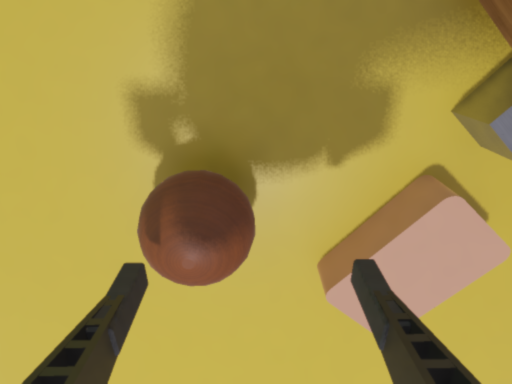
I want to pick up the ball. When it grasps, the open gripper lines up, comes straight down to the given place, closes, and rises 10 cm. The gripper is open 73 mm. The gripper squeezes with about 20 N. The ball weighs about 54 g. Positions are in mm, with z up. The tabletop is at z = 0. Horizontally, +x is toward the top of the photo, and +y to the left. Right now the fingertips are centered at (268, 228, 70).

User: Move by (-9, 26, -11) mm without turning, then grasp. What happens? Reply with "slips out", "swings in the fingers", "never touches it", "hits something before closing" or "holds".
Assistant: never touches it

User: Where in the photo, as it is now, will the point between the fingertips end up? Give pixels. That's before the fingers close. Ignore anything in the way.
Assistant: (184, 273)
